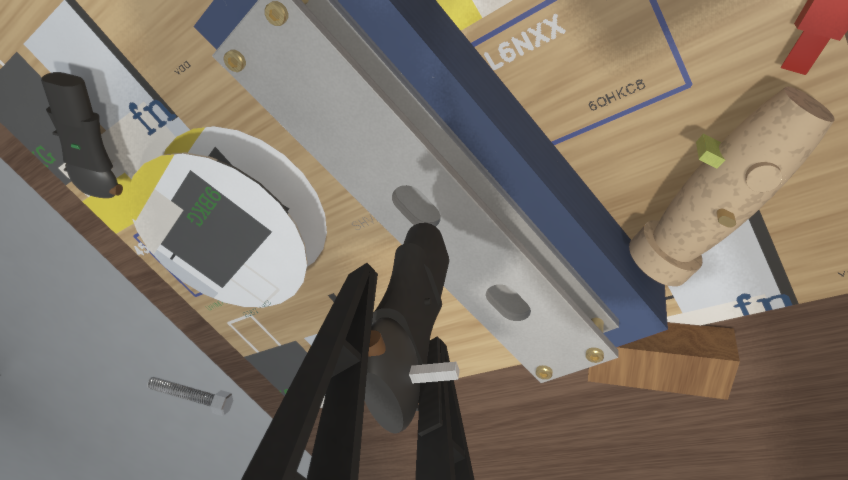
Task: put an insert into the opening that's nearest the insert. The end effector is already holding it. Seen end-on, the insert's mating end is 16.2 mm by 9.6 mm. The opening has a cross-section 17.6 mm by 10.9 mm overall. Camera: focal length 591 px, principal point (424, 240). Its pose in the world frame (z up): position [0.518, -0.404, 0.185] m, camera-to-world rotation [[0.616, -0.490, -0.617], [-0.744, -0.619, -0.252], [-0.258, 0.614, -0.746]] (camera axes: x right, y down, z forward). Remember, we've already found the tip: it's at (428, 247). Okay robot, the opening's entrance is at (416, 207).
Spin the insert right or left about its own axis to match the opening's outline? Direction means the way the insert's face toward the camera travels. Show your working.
Across its tip, its midline runs from (412, 249) to (445, 244)
Matched to the opening, that would run from (416, 255) to (441, 238)
So it's rolled about 25° right
So: Left

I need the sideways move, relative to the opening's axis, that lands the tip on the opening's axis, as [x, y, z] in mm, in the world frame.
[-11.3, 3.9, 0.0]

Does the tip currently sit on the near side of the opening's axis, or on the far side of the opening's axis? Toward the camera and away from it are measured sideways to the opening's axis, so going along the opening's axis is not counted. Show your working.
Tip at (428, 247), opening at (416, 207)
Gap along the axis ≈ 24.2 mm
Pushed straight in, it lands at (449, 196)
Its miss has a component of 23.8 px to the near side
Scale that way ≈ 2.61 px/mm
Offset = 23.8 / 2.61 = 9.1 mm
So: Near side

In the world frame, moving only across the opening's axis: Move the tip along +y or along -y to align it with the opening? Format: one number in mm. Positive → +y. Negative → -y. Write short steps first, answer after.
Move right ≈ -7.7 mm, along [0.36, -0.93, 0.00]
Move to the far side ≈ 9.1 mm, along [-0.93, -0.36, 0.00]
y: -7.7 × -0.93 + 9.1 × -0.36 = 3.9 mm
So: 3.9

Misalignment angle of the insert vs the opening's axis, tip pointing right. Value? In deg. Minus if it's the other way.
-3

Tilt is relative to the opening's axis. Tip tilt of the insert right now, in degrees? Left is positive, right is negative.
+3°

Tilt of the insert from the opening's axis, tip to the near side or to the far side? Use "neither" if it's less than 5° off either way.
Far side

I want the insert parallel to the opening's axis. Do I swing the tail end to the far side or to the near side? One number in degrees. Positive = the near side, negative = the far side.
-7

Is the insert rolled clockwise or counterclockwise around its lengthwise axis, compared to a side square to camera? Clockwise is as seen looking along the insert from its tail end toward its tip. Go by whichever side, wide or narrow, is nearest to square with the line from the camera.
Counterclockwise

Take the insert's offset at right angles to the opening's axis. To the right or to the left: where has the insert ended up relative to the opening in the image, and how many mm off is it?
To the right, 7.7 mm

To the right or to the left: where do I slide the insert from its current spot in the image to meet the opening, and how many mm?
To the left, 7.7 mm

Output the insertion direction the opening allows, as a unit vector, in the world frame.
[0.00, 0.00, -1.00]

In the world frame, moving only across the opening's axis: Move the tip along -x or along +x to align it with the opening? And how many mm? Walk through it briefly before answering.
Move right ≈ -7.7 mm, along [0.36, -0.93, 0.00]
Move to the far side ≈ 9.1 mm, along [-0.93, -0.36, 0.00]
x: -7.7 × 0.36 + 9.1 × -0.93 = -11.2 mm
So: 11.2 mm -x

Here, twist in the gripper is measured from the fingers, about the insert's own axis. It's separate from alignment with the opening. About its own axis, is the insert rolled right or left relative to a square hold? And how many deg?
20° right

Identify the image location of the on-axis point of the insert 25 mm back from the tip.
(411, 306)

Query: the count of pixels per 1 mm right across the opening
3.3

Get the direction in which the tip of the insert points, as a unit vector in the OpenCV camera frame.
[0.17, -0.54, 0.82]

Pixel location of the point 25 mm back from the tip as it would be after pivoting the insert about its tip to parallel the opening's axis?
(401, 313)
